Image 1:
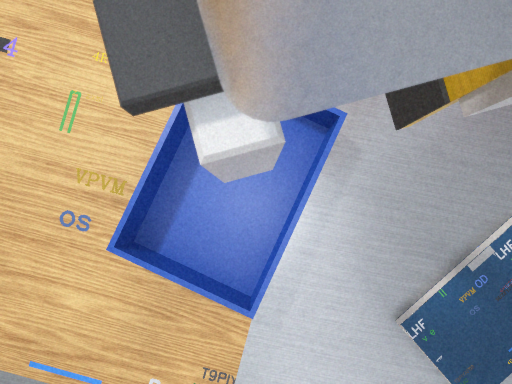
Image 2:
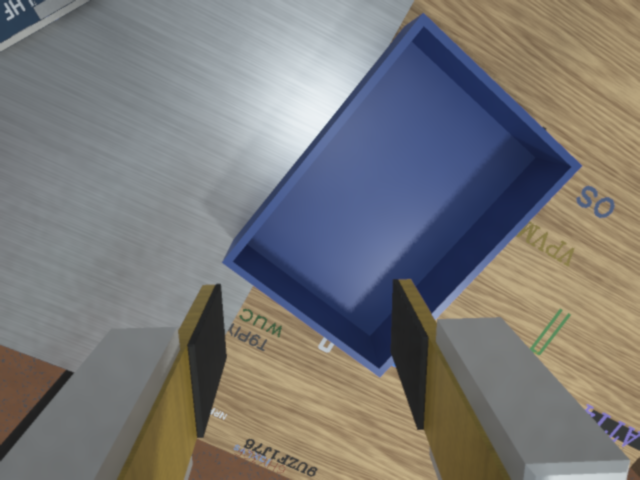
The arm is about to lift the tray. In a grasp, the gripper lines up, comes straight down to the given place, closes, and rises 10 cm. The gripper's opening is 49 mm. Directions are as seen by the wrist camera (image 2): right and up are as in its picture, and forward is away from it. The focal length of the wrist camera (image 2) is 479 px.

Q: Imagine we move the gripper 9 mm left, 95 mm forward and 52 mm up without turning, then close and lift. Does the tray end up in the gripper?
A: No

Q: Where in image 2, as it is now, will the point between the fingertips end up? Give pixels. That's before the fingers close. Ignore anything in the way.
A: (294, 180)
